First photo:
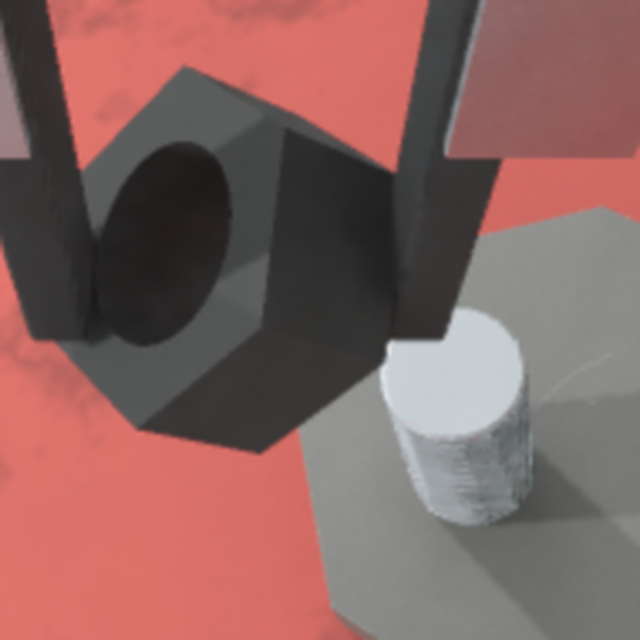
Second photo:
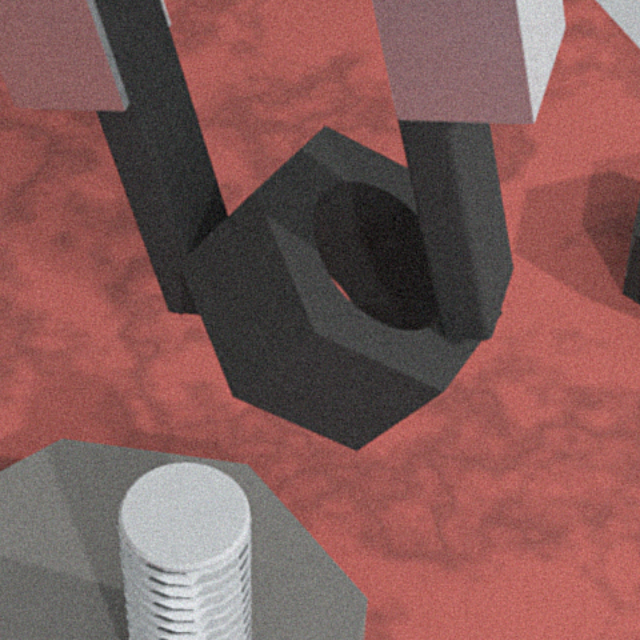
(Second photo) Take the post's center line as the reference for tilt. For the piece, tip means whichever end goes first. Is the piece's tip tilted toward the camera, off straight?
No.

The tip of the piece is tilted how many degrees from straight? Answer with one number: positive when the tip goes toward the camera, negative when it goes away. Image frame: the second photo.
-8°

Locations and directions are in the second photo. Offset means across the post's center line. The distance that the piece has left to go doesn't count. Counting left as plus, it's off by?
-19.3 mm

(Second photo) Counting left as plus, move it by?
19.3 mm

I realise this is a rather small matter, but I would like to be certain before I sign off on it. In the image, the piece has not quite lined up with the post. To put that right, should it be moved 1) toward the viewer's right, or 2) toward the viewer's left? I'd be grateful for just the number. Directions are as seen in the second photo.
2

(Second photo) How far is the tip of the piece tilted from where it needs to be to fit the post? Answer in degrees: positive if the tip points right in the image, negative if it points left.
-34°
